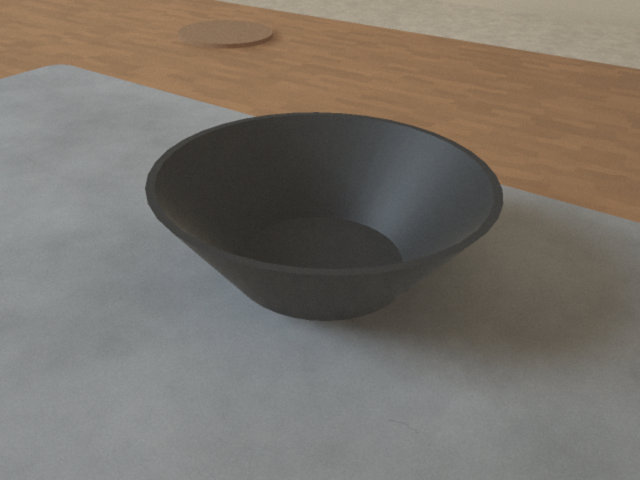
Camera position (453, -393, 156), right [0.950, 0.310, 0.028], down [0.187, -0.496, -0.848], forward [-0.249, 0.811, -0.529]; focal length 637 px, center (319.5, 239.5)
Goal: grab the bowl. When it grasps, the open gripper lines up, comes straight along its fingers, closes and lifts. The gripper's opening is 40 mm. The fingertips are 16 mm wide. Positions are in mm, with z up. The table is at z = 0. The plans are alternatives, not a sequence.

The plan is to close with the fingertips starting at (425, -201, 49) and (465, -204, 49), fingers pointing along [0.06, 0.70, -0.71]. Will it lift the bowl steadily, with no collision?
No

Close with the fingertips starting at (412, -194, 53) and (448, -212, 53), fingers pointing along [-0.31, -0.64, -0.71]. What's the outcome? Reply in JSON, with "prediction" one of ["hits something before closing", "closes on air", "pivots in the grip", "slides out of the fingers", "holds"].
{"prediction": "closes on air"}
